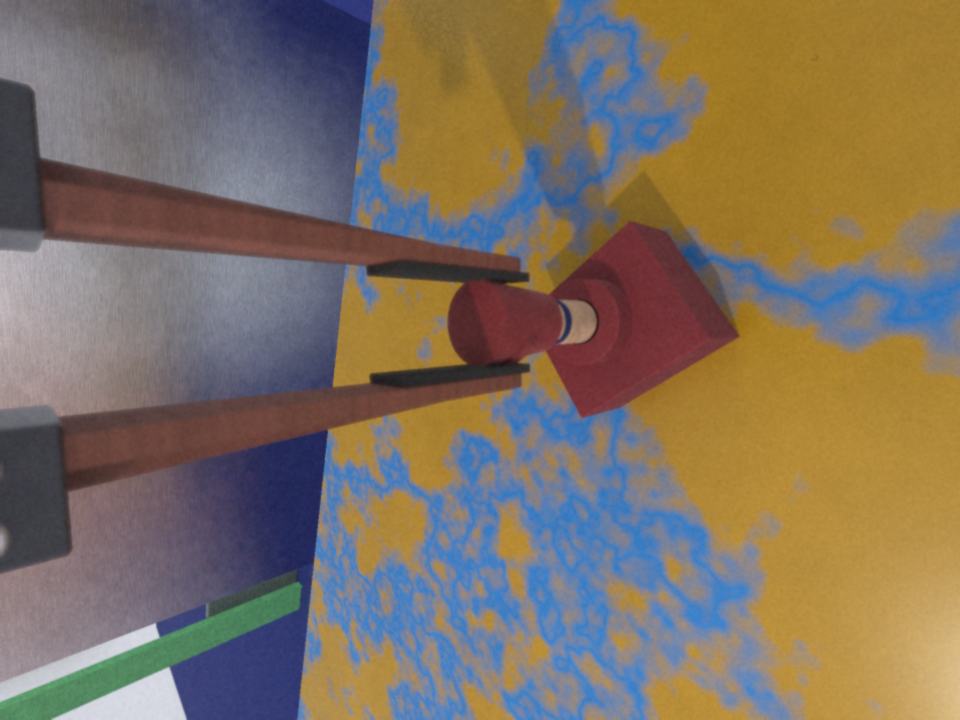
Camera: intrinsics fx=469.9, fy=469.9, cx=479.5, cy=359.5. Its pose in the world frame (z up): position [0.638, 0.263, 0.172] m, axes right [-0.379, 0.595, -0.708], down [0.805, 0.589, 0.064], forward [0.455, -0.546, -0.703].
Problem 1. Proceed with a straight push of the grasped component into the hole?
Yes. It's lined up and straight, so slide it straight in.

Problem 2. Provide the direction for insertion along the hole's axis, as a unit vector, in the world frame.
[0.00, 0.00, -1.00]

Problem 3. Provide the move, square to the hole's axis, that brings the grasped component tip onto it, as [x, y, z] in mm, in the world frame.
[0.0, 0.0, 0.0]
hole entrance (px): [579, 321]
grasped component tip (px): [579, 321]
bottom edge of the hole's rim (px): [579, 344]
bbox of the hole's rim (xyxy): [560, 299, 598, 344]
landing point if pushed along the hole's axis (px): [579, 321]
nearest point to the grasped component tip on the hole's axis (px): [579, 321]
